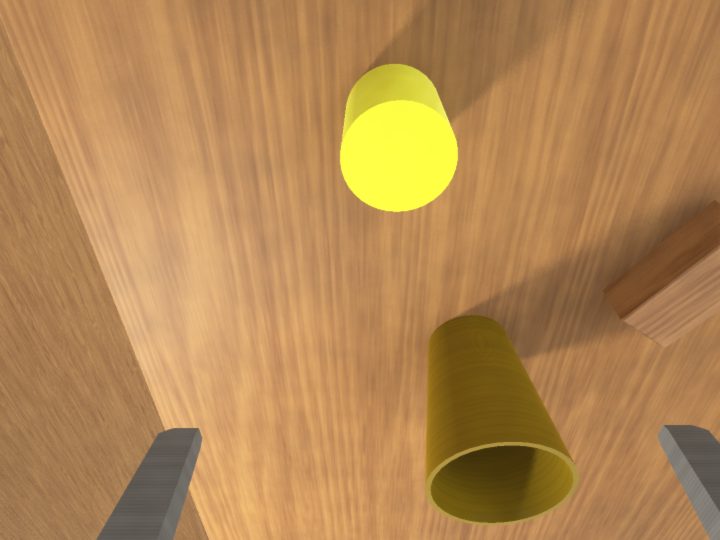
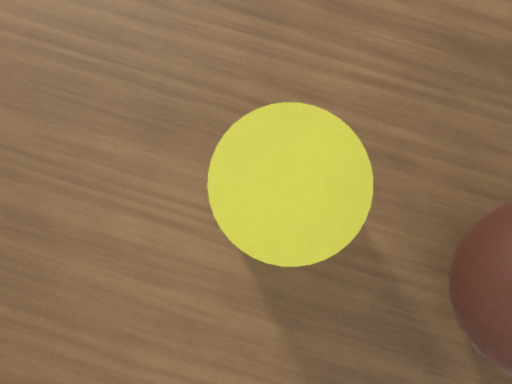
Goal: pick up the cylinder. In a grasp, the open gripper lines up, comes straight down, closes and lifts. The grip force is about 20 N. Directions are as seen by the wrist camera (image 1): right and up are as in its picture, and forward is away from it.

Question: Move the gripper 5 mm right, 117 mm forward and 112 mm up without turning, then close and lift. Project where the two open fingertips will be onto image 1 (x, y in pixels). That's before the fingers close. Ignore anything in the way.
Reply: (297, 93) and (505, 88)

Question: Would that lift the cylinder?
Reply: No

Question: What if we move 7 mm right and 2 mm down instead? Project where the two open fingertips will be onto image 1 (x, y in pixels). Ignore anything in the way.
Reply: (236, 441) and (697, 439)

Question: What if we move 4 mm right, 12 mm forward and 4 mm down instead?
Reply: (236, 430) and (646, 428)

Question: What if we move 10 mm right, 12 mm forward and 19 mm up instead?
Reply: (262, 332) and (672, 327)

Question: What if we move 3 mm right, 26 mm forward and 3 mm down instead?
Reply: (245, 409) and (607, 406)

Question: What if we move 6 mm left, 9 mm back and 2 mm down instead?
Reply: (150, 462) and (656, 460)

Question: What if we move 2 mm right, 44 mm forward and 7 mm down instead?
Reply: (258, 407) and (574, 404)
